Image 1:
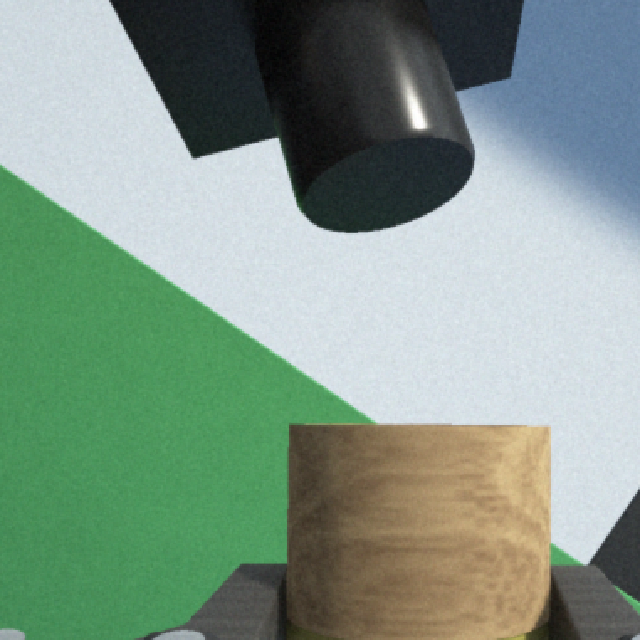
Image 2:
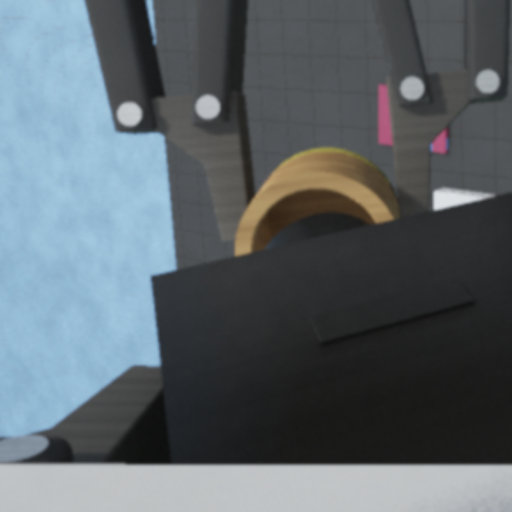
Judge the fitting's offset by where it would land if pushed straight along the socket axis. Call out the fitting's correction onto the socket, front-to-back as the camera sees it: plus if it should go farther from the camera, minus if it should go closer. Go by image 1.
+4.5 mm
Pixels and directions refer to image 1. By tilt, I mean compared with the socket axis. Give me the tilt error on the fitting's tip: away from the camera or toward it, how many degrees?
Toward the camera, 12°
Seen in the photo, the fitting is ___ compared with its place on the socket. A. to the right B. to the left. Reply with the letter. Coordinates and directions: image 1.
B
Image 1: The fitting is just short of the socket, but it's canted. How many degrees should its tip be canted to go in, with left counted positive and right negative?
+16°
